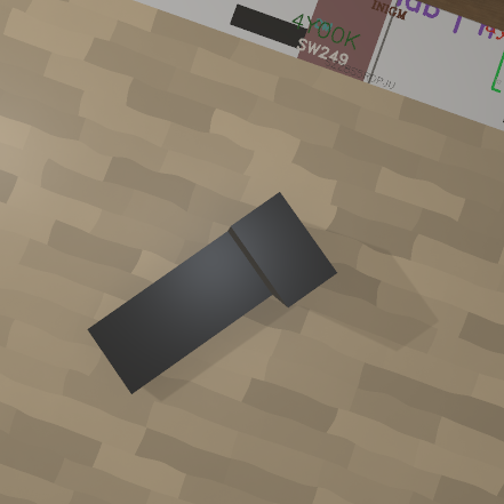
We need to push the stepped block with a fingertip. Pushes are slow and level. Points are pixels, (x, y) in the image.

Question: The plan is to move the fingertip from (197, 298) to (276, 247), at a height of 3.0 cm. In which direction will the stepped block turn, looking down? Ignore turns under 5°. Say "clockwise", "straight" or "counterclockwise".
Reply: straight

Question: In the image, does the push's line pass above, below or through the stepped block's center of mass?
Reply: Through it

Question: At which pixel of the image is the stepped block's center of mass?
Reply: (226, 279)

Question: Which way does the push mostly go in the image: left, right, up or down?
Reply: right
